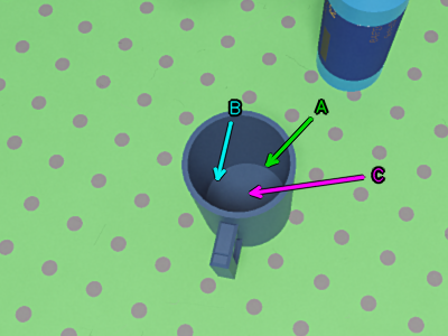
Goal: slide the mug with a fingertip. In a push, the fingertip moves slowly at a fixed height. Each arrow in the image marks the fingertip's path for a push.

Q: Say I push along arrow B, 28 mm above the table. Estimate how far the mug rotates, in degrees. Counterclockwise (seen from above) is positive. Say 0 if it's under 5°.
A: 39
